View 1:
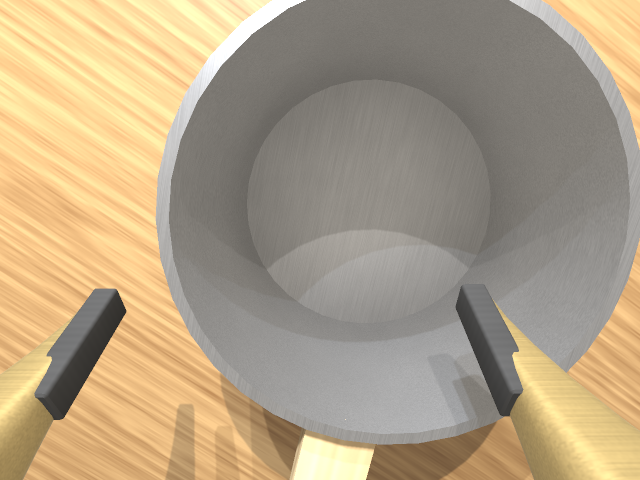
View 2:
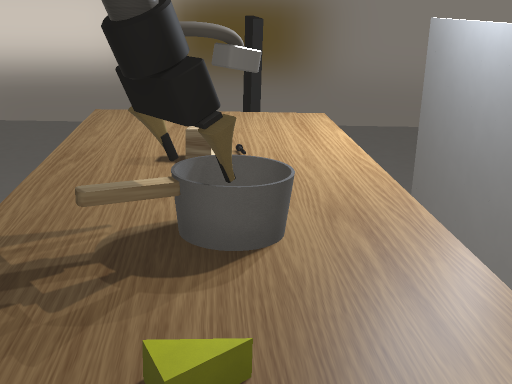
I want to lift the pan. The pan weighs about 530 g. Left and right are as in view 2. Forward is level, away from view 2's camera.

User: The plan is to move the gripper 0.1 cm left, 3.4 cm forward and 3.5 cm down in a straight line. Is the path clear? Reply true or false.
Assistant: true
